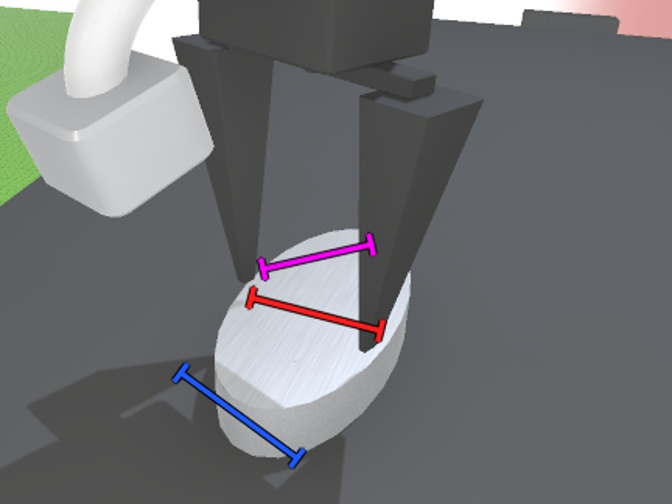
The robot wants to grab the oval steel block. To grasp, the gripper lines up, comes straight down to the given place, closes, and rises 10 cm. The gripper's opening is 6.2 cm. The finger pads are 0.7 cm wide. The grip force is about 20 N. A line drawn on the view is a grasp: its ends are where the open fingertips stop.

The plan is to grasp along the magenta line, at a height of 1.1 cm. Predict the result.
It slips out as the fingers close.
